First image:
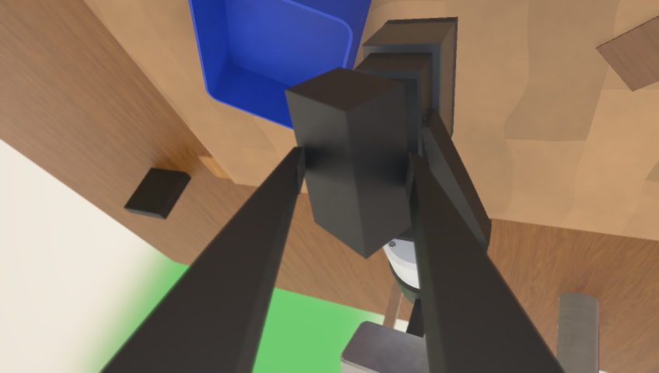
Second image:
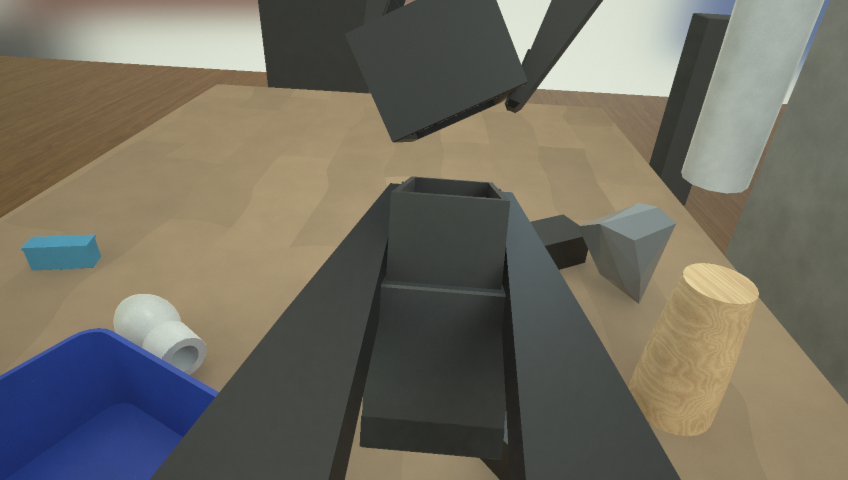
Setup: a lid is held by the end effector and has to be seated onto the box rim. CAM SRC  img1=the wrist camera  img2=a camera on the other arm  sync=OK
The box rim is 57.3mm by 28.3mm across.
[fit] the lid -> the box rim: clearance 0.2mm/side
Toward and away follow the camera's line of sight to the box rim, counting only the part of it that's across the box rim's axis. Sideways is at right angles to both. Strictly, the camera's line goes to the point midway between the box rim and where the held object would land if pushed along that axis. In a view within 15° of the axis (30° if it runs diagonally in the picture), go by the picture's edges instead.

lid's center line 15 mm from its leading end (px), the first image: (349,165)
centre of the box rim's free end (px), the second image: (451,186)
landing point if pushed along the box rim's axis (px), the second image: (452,185)
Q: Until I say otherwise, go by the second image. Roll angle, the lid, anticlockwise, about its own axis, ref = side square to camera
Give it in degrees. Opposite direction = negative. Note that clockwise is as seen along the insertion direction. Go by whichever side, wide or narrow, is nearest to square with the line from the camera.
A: +2
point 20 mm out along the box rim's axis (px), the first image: (376,156)
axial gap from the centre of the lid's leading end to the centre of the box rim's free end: 19.3 mm
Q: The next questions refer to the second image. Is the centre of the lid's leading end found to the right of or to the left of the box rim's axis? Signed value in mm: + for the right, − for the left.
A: +0.3
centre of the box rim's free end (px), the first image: (390,133)
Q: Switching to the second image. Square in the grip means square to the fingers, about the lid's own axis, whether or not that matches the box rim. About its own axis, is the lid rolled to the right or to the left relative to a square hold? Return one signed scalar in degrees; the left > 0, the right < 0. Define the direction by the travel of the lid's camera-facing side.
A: -14
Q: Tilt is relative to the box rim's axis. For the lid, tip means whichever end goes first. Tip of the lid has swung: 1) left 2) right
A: 2
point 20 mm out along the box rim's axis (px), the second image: (456,115)
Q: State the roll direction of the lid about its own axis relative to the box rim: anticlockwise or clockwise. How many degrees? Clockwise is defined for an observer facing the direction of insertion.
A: 0°
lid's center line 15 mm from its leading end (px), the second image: (437,69)
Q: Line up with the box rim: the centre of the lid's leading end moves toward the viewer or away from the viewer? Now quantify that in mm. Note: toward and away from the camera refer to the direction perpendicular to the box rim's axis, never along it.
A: 2.9 mm toward
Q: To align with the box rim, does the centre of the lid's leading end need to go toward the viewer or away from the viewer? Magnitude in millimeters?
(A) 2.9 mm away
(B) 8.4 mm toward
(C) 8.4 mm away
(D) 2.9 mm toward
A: D
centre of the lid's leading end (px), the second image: (457,118)
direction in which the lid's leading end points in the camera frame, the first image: [0.76, -0.46, 0.46]
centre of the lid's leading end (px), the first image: (376,149)
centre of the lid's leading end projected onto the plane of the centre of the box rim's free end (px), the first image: (390,127)
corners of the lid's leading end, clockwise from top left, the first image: (339,66), (404,82), (411,225), (357,195)
